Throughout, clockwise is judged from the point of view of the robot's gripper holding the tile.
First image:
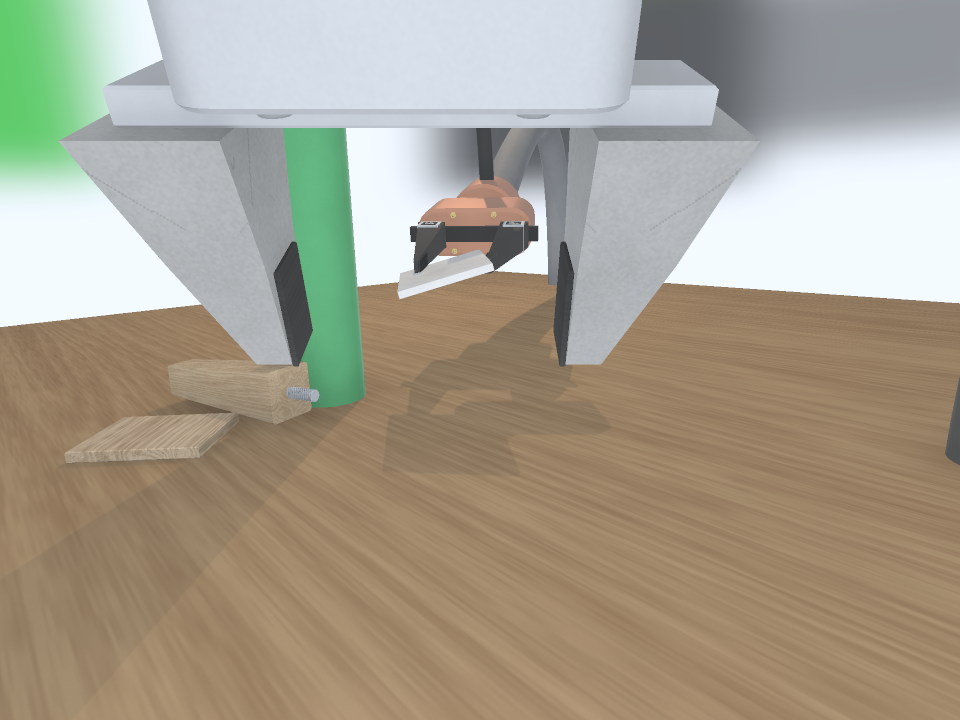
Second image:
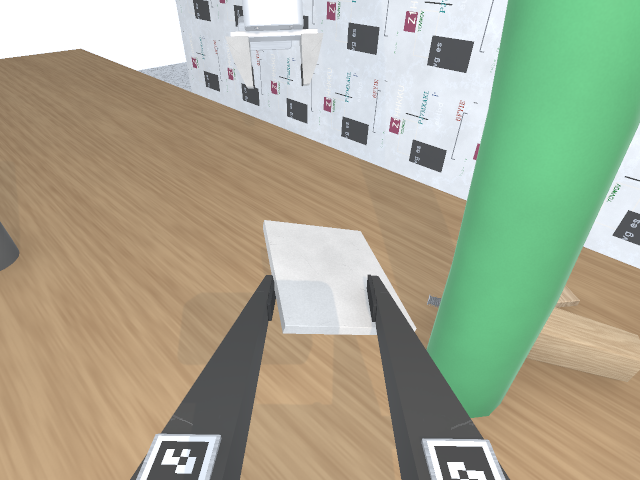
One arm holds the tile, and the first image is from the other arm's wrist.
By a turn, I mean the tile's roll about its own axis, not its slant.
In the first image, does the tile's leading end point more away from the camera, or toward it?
toward
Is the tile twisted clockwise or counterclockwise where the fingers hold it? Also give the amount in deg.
15° clockwise
